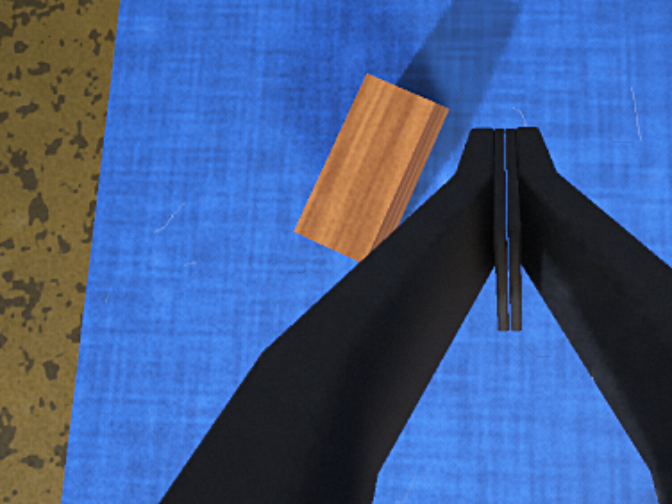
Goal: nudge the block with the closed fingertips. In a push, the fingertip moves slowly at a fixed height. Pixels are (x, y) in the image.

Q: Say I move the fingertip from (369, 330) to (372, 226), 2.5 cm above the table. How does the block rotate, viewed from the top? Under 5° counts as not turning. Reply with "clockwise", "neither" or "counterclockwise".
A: neither
